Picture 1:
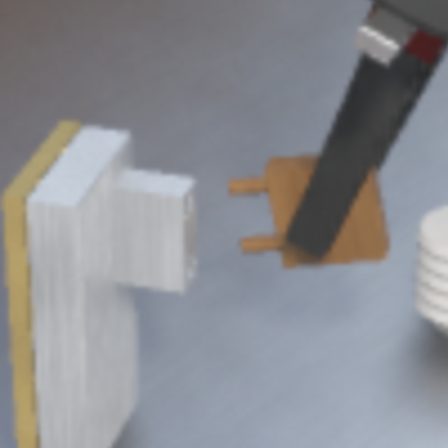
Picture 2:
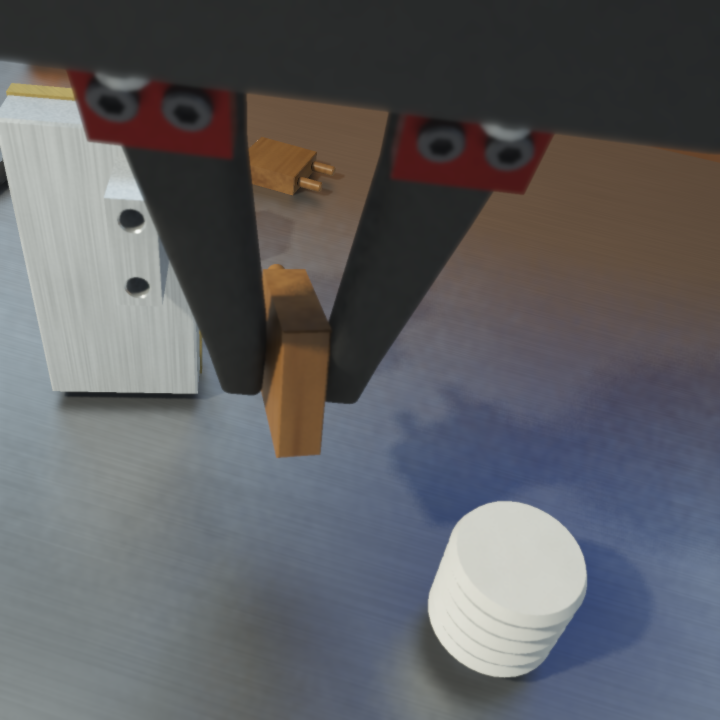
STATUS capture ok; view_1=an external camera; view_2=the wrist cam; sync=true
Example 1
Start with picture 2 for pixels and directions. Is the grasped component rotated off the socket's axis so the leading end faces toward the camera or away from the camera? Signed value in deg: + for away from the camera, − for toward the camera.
12
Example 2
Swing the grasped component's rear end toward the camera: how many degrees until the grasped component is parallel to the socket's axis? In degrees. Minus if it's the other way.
-12
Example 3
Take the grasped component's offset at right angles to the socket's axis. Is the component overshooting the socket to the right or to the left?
right
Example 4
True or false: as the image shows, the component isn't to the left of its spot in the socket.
True
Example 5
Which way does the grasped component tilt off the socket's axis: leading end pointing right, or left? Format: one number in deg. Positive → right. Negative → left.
-5
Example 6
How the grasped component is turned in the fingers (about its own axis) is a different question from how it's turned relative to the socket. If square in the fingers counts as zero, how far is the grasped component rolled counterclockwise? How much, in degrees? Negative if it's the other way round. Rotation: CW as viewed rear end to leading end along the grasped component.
2
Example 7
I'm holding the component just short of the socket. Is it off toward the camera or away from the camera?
It's off away from the camera.
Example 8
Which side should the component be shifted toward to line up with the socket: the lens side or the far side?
the lens side
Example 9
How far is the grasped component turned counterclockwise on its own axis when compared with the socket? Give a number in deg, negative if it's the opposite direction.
0
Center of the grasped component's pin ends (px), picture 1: [235, 216]
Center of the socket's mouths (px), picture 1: [190, 236]
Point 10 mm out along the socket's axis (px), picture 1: [226, 241]
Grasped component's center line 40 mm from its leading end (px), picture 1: [375, 205]
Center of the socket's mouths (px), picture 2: [134, 255]
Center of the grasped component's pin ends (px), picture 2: [274, 306]
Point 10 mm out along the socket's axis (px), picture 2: [129, 280]
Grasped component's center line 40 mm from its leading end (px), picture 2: [301, 393]
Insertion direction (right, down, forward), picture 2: [-0.11, -0.68, 0.73]
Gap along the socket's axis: 3.2 mm
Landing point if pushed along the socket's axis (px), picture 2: [274, 298]
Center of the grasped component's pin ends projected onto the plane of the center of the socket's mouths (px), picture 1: [224, 215]
